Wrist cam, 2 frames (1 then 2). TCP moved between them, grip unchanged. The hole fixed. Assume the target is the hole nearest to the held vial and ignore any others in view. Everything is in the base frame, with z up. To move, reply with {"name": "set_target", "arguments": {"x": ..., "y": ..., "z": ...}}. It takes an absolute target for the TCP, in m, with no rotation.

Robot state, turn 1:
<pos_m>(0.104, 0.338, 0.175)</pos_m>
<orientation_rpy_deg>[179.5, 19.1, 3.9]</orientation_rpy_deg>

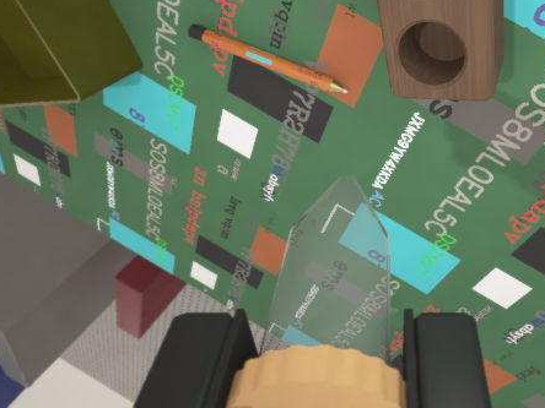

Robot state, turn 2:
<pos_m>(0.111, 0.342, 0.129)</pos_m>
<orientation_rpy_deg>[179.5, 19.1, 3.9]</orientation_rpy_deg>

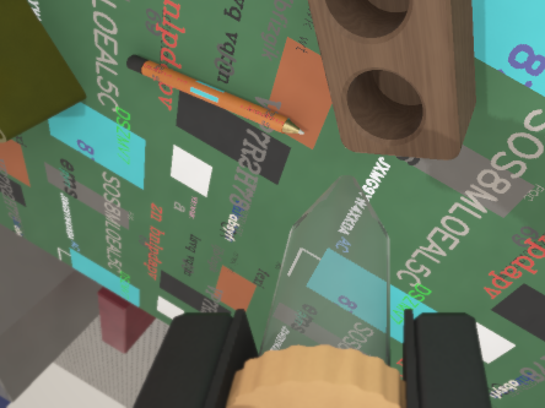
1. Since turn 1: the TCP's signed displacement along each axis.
(0.007, 0.004, -0.046)
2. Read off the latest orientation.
[179.5, 19.1, 3.9]
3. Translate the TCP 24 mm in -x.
{"name": "set_target", "arguments": {"x": 0.087, "y": 0.342, "z": 0.129}}
